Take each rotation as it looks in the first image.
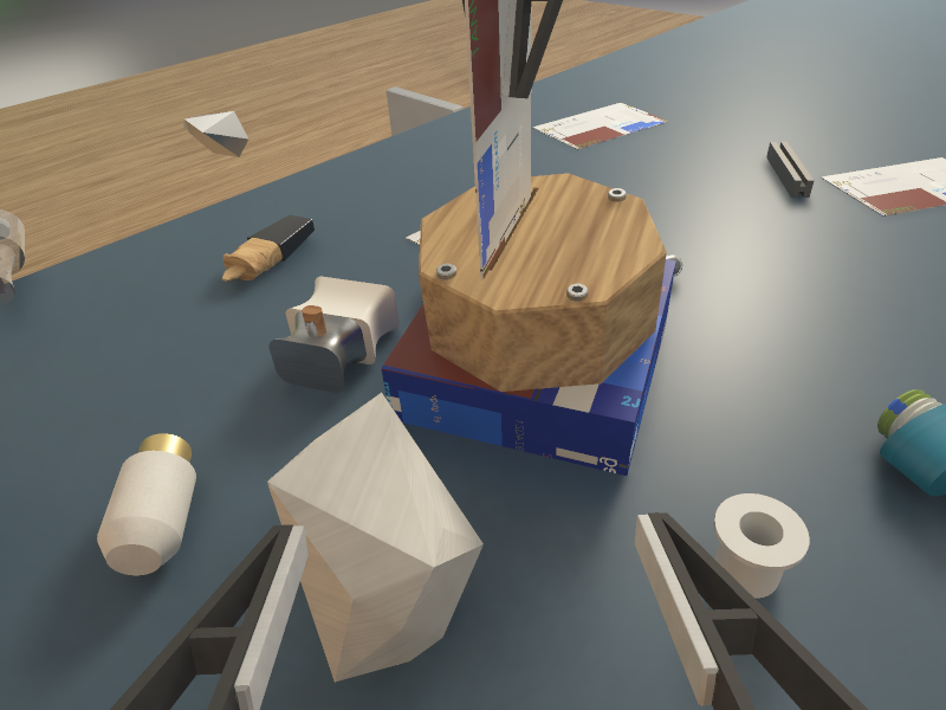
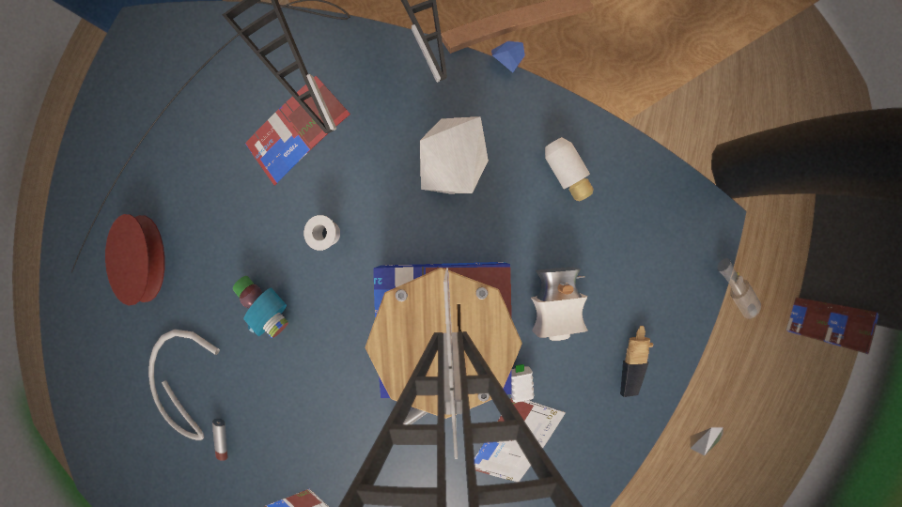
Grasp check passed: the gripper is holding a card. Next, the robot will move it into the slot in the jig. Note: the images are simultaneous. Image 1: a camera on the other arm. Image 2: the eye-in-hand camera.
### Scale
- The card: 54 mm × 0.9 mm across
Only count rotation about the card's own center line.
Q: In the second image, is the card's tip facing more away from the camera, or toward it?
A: Away
